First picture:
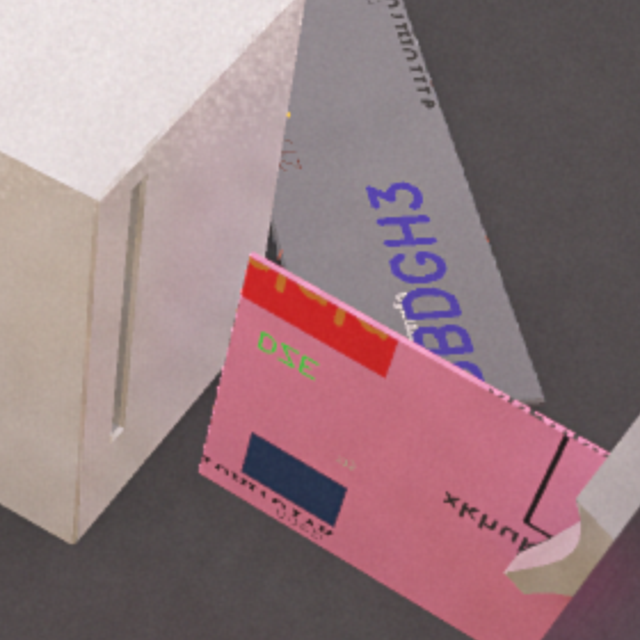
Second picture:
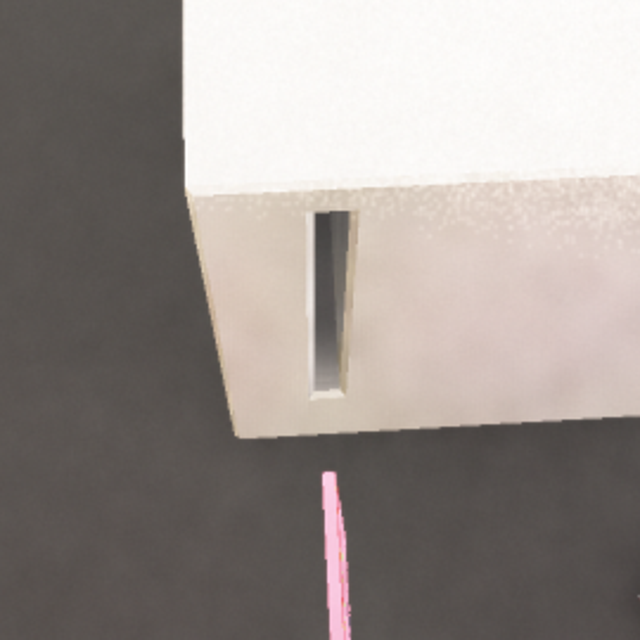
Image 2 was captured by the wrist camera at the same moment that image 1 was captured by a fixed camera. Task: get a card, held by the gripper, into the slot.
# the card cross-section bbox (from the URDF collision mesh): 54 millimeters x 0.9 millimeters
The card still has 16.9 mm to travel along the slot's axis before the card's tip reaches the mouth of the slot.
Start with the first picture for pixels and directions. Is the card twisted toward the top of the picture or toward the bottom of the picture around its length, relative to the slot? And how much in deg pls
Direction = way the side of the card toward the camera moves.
down, 2°
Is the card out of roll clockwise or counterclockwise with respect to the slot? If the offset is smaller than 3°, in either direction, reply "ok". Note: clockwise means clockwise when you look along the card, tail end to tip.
ok
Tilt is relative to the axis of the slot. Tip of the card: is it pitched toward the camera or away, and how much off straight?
Toward, 4°
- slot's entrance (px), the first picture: (127, 317)
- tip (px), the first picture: (223, 369)
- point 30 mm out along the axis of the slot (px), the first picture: (301, 409)
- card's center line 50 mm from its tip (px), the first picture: (525, 546)
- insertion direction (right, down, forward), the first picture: [-0.83, -0.45, 0.33]
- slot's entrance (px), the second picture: (329, 321)
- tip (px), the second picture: (335, 510)
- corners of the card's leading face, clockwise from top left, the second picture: (322, 473), (335, 473), (345, 535), (336, 536)
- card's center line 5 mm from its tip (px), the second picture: (339, 571)
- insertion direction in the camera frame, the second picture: [-0.07, -0.88, 0.48]
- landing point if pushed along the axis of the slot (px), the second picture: (326, 321)
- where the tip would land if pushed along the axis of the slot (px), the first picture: (126, 318)
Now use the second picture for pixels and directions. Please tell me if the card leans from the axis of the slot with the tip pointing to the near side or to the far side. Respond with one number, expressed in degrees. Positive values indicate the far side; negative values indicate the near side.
-4
